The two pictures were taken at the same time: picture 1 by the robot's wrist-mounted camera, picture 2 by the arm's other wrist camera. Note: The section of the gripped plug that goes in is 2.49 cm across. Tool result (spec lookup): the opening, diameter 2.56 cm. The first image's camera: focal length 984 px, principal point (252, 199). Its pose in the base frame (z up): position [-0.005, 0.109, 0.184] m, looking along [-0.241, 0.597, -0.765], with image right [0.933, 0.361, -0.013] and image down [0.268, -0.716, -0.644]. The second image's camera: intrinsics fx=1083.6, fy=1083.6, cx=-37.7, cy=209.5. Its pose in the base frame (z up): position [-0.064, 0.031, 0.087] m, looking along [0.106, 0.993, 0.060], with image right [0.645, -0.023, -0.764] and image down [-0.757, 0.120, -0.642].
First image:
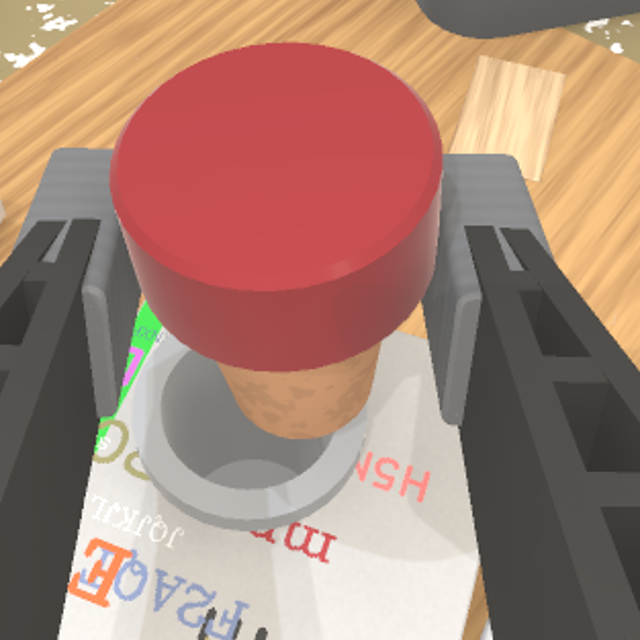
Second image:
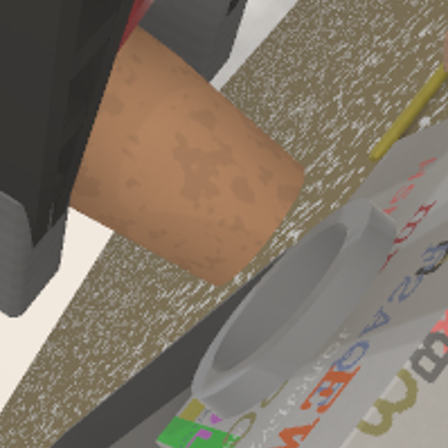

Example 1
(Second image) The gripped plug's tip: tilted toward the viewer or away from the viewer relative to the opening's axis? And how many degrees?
3° away
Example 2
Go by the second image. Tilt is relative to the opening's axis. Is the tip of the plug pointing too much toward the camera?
No
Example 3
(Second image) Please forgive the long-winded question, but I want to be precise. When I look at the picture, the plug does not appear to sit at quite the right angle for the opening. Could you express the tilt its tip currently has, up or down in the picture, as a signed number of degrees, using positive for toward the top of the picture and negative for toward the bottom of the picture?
+4°
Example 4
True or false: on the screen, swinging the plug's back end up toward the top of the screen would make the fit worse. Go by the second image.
False
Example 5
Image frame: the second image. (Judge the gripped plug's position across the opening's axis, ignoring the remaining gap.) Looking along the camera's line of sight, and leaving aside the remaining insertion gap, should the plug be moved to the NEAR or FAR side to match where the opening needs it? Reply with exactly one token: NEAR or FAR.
NEAR
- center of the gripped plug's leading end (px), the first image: (301, 373)
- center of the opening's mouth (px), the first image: (249, 404)
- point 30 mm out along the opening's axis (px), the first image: (245, 283)
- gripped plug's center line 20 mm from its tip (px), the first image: (291, 290)
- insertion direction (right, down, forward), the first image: [0.01, 0.64, 0.76]
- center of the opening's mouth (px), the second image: (277, 297)
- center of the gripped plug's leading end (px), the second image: (258, 226)
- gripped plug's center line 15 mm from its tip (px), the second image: (166, 162)
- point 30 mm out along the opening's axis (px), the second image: (100, 150)
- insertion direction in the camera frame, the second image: [0.76, 0.64, -0.06]
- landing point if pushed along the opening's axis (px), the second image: (299, 260)
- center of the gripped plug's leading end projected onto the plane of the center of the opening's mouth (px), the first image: (300, 399)
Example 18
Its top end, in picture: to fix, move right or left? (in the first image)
right
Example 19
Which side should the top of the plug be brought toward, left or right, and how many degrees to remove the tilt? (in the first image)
Right, 5°
